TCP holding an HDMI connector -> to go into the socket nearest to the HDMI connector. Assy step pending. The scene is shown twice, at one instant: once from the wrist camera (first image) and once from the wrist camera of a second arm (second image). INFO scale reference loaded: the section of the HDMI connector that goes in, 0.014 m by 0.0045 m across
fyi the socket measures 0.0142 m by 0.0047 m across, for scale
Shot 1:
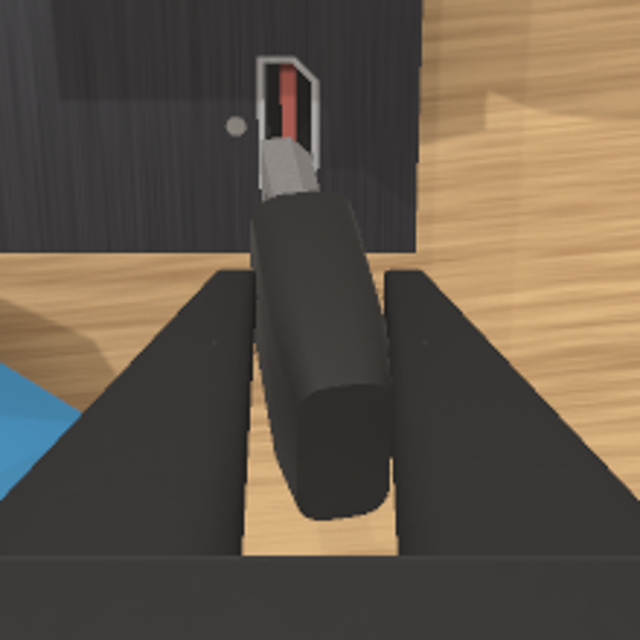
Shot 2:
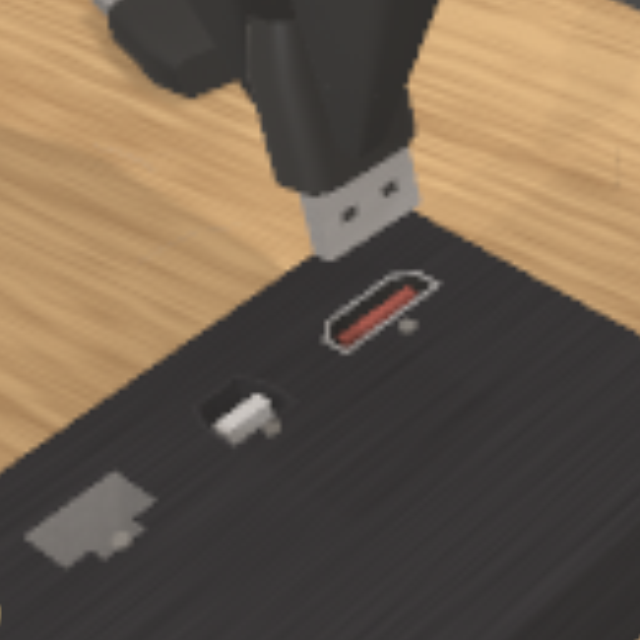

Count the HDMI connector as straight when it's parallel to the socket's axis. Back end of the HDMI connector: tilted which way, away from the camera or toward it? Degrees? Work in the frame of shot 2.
Away from the camera, 9.3°
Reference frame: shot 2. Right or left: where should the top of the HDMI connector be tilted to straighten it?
right
